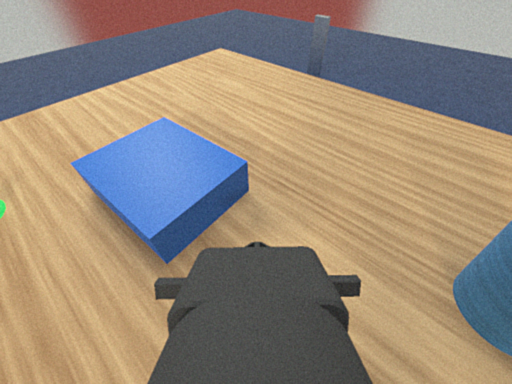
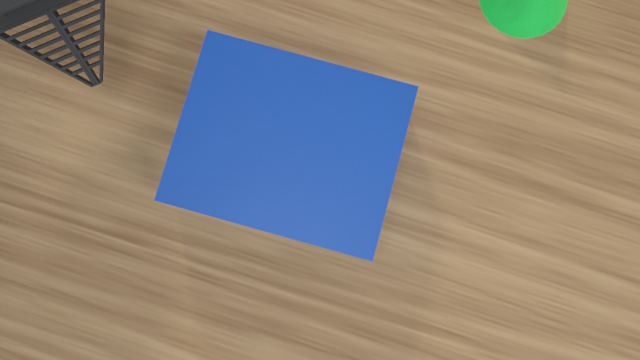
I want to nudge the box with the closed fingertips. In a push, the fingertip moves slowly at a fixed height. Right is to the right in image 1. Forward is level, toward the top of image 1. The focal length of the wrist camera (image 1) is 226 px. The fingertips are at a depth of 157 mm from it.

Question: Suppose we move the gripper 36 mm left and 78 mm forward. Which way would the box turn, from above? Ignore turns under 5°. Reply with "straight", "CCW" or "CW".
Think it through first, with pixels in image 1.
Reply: The push goes from [256, 244] to [217, 168].
In image 1, it goes mostly up.
The center of mass is at [165, 177]. Projected to the push's height, it's at [161, 169].
The push's line passes right of the center of mass.
Pushing up, right of the center of mass, turns it counterclockwise.
Answer: CCW

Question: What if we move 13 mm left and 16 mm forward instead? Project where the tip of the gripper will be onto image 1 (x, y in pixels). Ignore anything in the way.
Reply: [239, 224]
